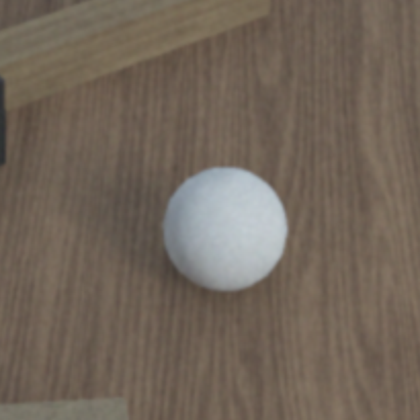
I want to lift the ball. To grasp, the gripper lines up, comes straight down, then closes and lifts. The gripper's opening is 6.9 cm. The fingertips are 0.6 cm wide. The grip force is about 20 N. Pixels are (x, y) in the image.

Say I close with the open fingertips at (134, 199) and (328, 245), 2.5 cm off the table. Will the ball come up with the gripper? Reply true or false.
true
